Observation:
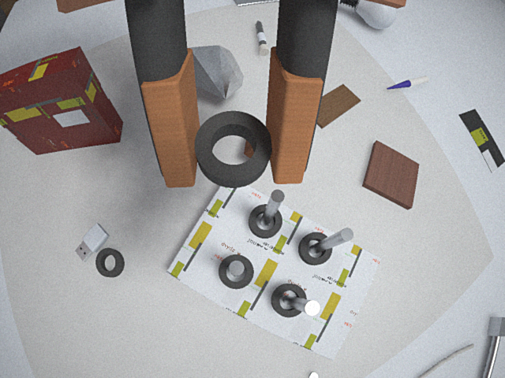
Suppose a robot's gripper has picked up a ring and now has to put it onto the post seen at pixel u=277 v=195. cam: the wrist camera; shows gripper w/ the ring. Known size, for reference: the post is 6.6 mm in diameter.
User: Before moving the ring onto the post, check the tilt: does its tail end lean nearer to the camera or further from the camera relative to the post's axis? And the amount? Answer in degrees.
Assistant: Nearer, 3.3 degrees
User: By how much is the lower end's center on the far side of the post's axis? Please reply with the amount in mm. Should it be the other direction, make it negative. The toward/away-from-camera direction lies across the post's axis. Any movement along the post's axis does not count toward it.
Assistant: -6.2
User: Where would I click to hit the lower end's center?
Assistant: [232, 153]
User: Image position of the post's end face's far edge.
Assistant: [279, 189]
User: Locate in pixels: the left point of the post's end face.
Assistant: [271, 194]
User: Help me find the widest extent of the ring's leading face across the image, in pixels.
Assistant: 71 px
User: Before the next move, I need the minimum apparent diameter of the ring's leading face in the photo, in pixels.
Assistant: 65 px
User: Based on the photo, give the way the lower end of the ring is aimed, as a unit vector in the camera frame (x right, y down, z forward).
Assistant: [-0.09, 0.28, 0.96]
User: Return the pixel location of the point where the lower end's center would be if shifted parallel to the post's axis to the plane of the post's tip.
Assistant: [233, 198]
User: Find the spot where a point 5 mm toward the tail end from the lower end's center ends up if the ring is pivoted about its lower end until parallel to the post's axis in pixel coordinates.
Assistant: [232, 146]
